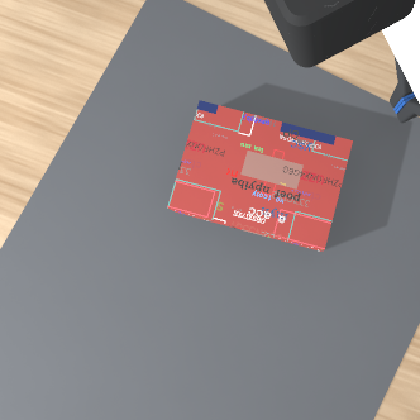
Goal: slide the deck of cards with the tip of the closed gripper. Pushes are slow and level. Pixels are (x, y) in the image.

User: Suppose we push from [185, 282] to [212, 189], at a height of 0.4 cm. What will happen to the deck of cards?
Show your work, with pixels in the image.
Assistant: In the image, it goes mostly up.
The center of mass is at [261, 177].
The push's line passes left of the center of mass.
Pushing up, left of the center of mass, turns it clockwise.
Answer: It slides, and turns clockwise by about 25° (seen from above).
